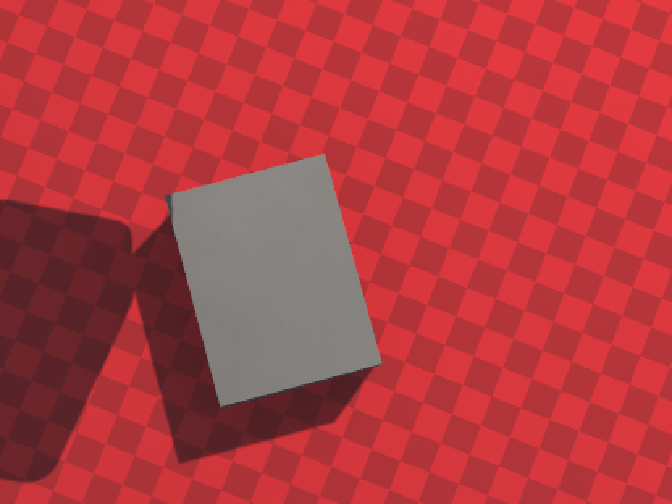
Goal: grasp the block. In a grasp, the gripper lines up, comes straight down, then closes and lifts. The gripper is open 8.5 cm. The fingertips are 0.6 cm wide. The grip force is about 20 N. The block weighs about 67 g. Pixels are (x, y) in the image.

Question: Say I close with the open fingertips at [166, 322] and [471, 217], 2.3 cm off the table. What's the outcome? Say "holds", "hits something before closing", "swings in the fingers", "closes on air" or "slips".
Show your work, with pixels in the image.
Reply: Way in: clear.
The fingers overlap it by 0.7 cm from their tips.
Width at the pads: 4.2 cm
Once gripped, the pads press on it head-on.
Weight: about 67 g
Center of mass: [272, 284], 0.1 cm horizontally from the middle of where it's gripped
The pads can hold that.
Answer: holds
